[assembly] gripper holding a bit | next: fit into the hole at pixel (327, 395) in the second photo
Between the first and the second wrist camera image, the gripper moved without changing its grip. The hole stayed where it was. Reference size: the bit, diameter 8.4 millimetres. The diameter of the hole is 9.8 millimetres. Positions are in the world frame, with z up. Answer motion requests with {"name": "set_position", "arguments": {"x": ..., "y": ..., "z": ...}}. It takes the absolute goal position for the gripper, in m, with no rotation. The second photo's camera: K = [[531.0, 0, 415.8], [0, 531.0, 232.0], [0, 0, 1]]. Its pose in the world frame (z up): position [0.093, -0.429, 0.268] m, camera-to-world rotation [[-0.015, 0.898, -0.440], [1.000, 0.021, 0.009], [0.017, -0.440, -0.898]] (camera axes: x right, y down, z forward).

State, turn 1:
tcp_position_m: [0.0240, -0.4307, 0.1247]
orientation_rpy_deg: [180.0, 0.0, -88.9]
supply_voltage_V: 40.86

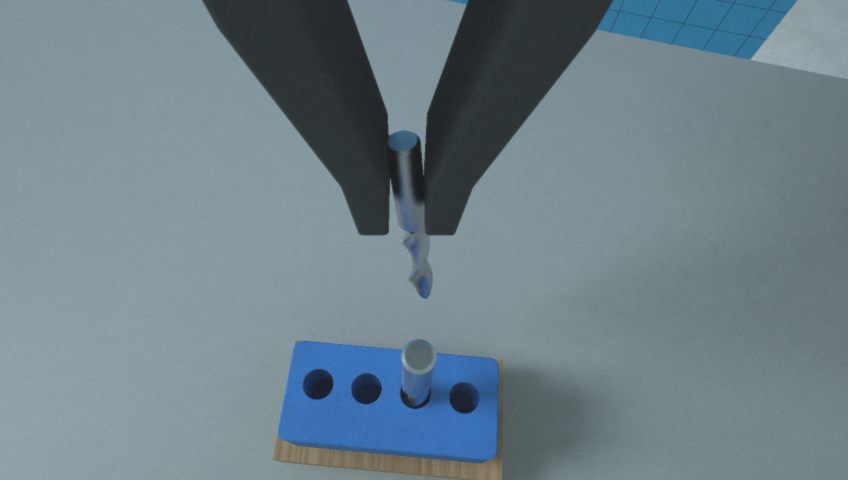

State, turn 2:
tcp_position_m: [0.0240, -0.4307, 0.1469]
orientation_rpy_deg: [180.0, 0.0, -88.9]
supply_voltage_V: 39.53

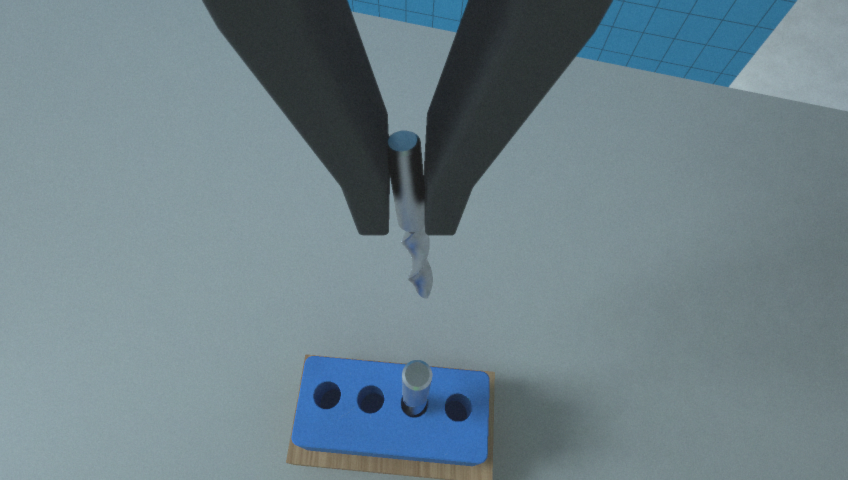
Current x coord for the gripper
0.0240 m
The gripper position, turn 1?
[0.0240, -0.4307, 0.1247]
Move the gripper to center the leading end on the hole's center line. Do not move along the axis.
{"name": "set_position", "arguments": {"x": 0.0543, "y": -0.4638, "z": 0.1469}}
